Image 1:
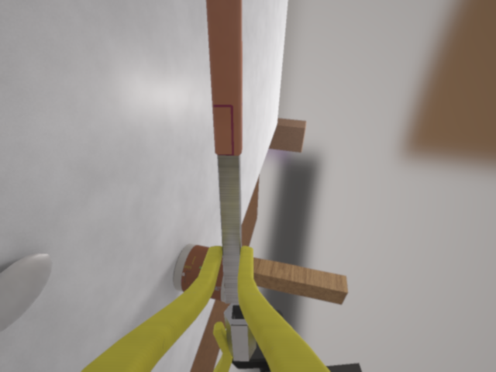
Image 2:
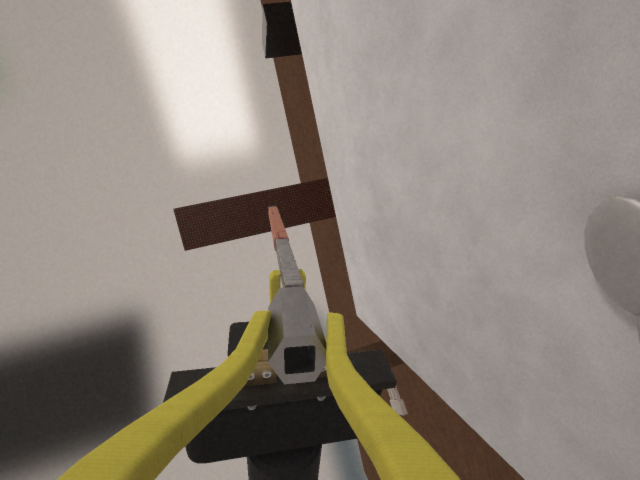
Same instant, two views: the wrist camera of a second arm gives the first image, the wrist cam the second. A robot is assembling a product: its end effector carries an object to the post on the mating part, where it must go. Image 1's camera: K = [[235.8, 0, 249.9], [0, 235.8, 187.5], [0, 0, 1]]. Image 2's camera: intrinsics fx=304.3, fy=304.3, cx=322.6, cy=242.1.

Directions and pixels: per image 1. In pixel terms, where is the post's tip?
[233, 296]
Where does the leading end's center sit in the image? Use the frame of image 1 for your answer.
[239, 311]
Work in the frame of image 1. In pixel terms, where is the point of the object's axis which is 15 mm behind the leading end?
[241, 333]
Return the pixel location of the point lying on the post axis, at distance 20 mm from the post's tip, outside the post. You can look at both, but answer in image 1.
[234, 327]
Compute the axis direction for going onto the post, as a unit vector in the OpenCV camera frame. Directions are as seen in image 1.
[0.01, -0.89, -0.45]
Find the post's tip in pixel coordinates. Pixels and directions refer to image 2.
[294, 293]
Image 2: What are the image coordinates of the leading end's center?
[291, 305]
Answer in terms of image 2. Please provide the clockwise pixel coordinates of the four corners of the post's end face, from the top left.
[285, 285], [304, 284], [303, 301], [285, 302]
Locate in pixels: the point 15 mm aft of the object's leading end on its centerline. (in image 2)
[295, 333]
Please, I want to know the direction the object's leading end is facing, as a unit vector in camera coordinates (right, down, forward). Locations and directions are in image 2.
[-0.17, -0.27, 0.95]
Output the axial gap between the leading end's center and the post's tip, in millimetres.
11.8 mm
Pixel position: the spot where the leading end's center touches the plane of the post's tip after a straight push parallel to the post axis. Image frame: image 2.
[288, 289]
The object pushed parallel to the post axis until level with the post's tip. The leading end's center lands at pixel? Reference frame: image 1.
[239, 292]
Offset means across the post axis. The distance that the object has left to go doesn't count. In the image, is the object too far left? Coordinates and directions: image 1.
No
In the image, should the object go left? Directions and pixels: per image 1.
Yes
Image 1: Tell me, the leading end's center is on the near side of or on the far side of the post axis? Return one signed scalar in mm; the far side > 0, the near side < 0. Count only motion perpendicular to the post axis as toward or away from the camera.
+1.5
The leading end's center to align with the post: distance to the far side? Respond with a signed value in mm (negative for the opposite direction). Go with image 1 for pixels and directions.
-1.5
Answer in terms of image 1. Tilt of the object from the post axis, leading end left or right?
left
